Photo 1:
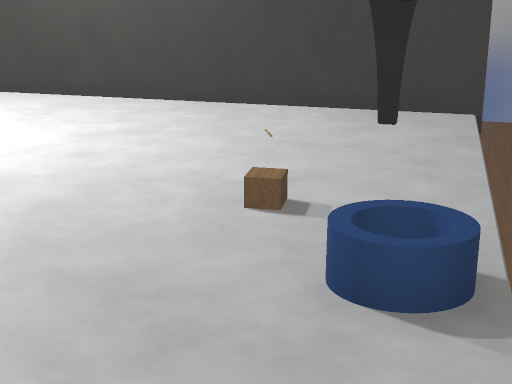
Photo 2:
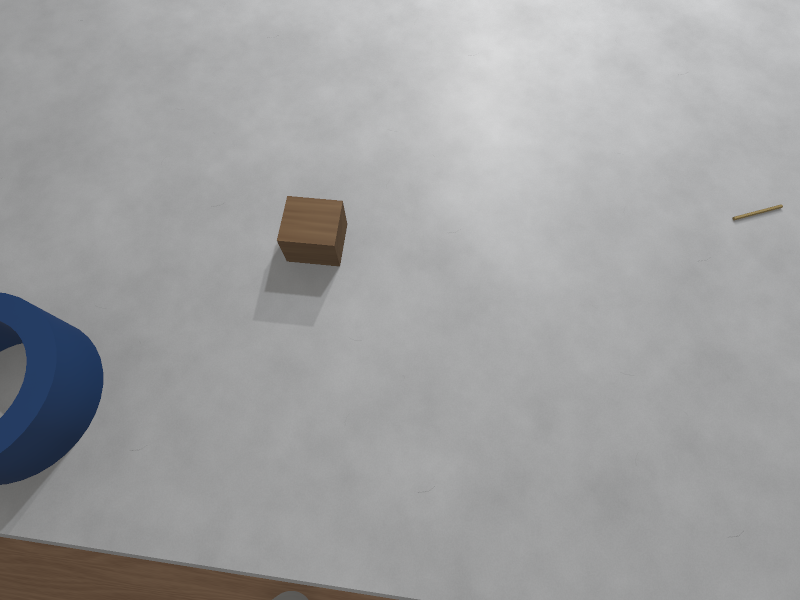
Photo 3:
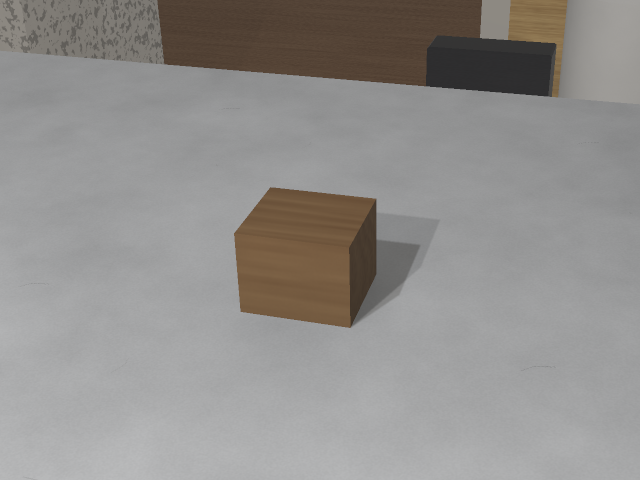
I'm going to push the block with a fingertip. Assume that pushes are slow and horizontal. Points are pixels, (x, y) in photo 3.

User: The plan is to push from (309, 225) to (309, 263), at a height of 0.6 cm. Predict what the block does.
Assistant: It slides along with almost no turn.
